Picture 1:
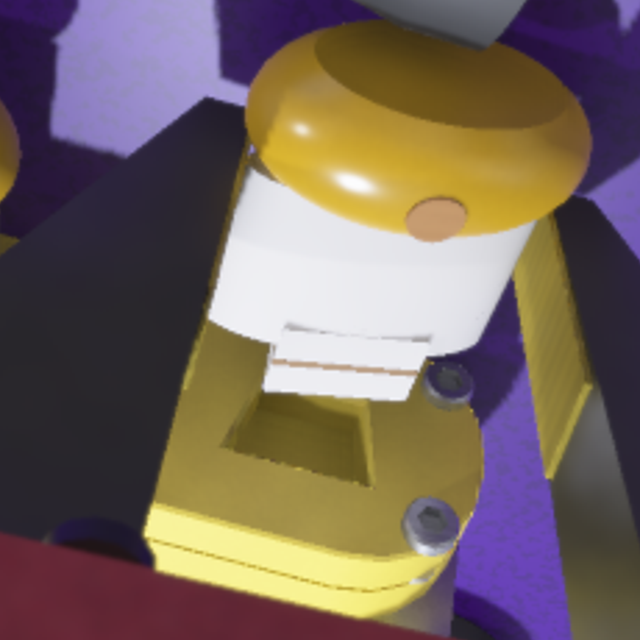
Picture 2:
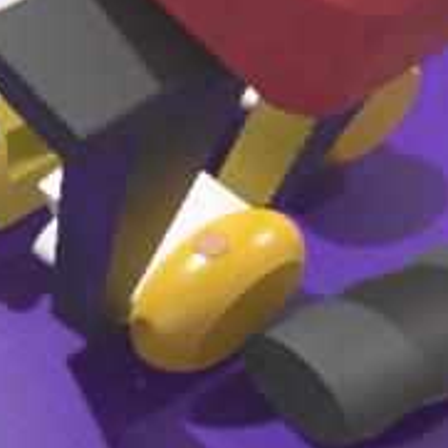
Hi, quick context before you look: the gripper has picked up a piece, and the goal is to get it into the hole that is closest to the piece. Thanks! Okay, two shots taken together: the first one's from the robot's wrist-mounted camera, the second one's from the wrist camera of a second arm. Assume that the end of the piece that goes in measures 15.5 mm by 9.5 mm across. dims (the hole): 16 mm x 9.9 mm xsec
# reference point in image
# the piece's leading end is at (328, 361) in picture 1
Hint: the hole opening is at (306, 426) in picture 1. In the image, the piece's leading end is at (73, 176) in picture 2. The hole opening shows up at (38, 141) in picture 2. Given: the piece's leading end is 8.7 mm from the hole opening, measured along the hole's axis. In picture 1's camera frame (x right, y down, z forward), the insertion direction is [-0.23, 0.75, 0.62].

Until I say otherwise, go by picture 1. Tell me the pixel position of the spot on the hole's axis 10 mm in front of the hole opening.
(325, 370)
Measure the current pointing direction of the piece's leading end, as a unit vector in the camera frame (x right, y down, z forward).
[-0.28, 0.78, 0.56]
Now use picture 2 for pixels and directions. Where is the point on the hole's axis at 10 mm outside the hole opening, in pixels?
(81, 168)
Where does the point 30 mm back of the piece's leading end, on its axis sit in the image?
(203, 278)
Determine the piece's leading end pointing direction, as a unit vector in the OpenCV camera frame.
[-0.64, -0.58, 0.51]
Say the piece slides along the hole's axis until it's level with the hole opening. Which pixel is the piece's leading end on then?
(36, 152)
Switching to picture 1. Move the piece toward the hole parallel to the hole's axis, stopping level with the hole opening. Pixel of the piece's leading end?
(312, 410)
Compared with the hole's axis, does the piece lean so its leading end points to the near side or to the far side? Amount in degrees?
near side, 4°
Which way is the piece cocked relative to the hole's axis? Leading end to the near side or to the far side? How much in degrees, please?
near side, 4°
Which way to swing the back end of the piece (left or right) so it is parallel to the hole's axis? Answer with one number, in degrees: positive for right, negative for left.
-2
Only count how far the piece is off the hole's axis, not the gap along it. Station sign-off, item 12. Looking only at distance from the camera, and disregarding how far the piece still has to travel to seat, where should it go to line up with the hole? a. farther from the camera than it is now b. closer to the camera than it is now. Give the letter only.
b
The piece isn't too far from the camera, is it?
Yes, it is.
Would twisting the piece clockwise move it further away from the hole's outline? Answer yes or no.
No
